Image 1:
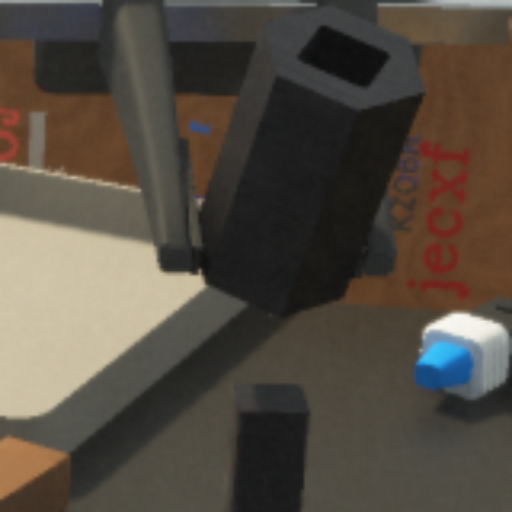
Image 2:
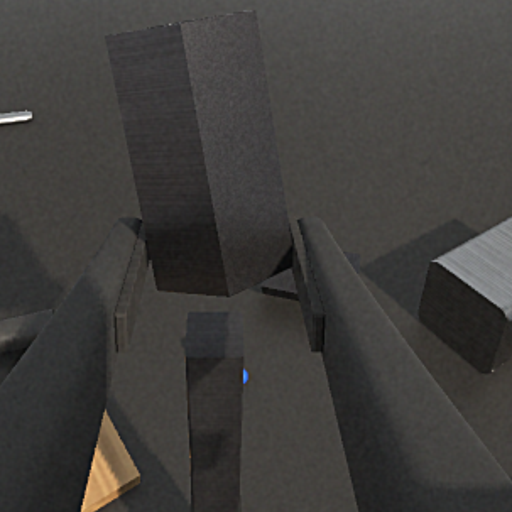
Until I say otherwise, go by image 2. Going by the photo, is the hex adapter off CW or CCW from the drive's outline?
It's off 25.2° CW.
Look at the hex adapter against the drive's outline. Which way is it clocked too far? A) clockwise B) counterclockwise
A
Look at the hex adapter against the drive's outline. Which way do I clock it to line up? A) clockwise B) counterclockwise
B
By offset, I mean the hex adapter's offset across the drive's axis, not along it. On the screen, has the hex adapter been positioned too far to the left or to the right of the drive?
It has been positioned too far to the right.
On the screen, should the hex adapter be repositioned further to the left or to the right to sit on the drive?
It should be repositioned further to the left.
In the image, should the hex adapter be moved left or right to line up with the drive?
Left
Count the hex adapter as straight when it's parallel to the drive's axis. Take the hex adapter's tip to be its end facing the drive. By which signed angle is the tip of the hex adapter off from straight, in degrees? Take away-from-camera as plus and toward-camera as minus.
-19.2°
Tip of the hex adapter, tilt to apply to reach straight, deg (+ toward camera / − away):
-19.2°
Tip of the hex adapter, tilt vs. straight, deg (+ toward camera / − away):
19.2°
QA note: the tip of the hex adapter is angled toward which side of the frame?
Right
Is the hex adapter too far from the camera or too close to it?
Too close to the camera, by 4 mm.
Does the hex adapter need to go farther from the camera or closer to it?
Farther from the camera, by 4 mm.
